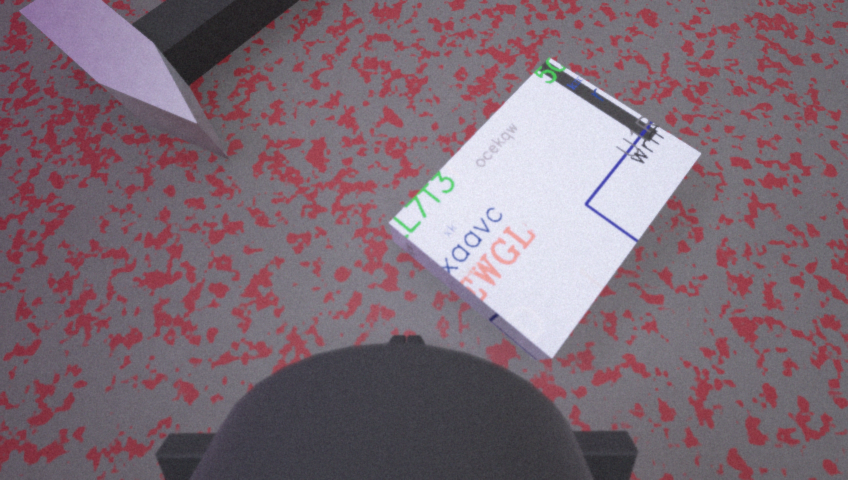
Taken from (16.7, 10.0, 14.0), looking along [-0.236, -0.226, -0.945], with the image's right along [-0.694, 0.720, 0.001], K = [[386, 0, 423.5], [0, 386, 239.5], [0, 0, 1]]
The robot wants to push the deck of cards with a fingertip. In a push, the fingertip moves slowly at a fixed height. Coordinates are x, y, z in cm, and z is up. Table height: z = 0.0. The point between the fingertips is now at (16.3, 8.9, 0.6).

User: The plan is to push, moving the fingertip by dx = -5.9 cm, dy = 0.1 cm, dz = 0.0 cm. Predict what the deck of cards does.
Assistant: It slides along with almost no turn.
